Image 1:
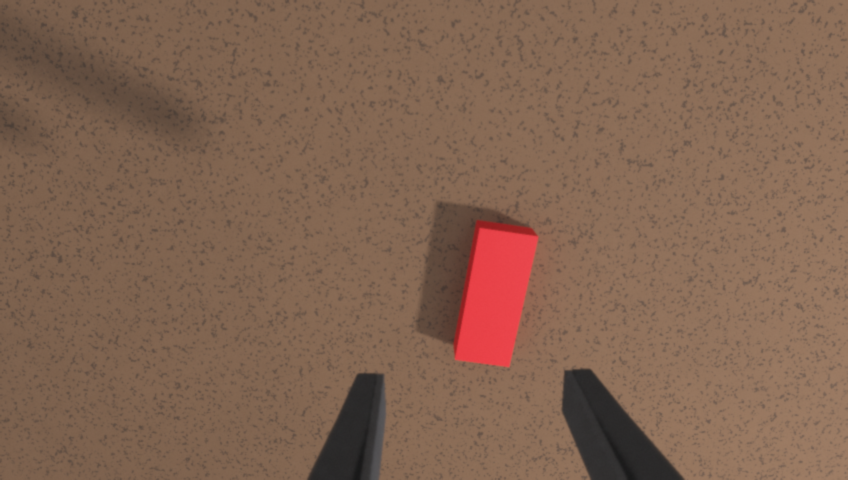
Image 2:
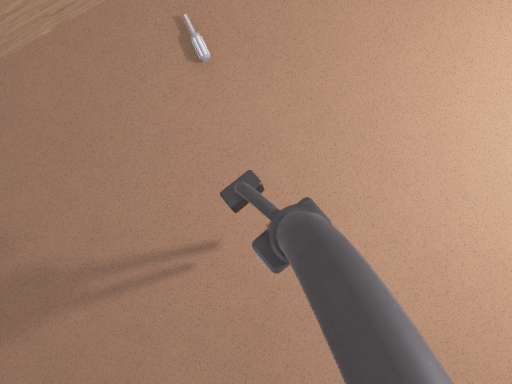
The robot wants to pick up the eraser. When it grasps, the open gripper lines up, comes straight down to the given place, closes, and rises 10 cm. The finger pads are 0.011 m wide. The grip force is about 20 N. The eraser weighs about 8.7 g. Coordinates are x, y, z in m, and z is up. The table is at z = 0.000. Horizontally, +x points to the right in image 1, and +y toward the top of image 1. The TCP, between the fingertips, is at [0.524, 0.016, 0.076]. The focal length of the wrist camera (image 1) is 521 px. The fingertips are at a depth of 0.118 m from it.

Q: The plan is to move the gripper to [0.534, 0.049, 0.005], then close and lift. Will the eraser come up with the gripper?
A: No.

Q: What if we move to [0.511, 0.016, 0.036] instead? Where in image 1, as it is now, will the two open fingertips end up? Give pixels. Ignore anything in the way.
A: [349, 317] and [483, 314]
